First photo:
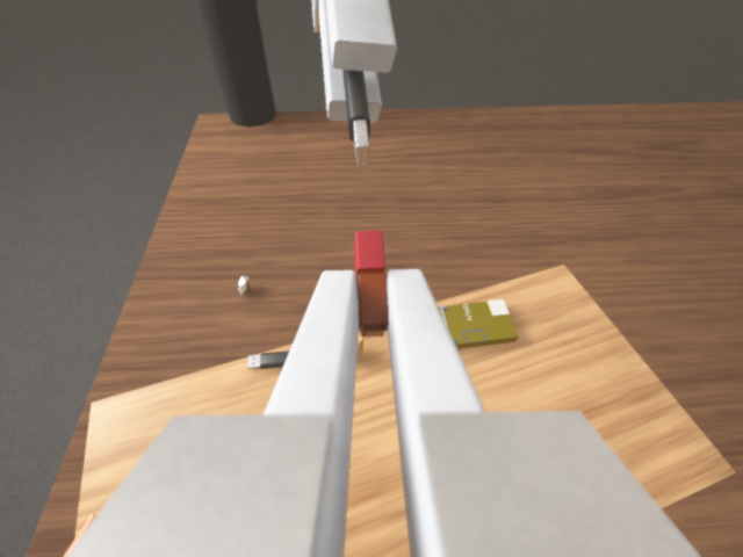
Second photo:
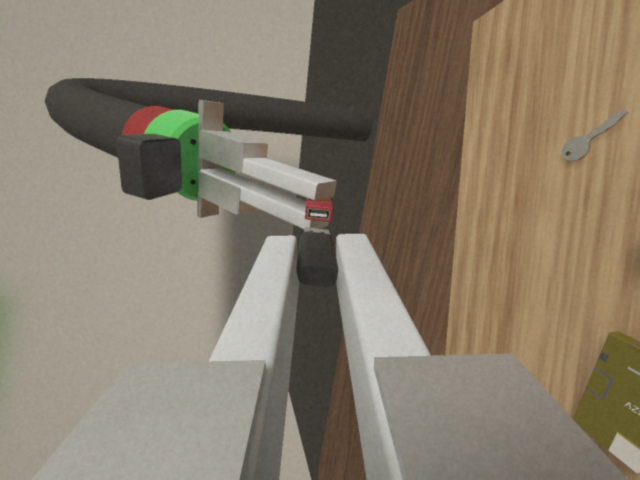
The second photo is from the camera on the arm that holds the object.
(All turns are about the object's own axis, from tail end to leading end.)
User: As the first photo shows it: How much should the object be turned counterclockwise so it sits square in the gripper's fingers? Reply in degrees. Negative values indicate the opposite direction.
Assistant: -9
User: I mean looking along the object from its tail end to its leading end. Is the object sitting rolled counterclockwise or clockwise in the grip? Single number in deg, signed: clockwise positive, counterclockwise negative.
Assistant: 9
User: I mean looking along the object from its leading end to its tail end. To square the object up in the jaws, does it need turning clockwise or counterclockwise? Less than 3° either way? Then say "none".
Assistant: clockwise
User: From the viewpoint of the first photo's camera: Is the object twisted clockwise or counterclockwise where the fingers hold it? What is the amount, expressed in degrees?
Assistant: counterclockwise, 9°
